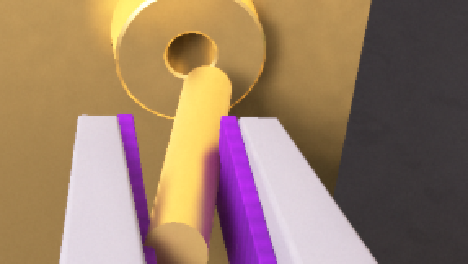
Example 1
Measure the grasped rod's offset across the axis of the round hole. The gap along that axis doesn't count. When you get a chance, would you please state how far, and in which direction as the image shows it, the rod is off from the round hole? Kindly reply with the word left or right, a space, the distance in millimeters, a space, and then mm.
right 0.8 mm
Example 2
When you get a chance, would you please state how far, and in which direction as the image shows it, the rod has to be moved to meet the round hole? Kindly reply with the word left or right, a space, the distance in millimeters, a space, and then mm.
left 0.8 mm
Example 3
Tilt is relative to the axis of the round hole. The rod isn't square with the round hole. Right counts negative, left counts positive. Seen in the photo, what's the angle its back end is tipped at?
8°
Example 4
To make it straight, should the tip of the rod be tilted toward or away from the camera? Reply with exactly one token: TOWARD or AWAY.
TOWARD
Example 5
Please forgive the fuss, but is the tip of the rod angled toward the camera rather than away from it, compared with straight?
No
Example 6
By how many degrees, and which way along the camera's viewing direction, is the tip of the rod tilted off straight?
15° away from the camera
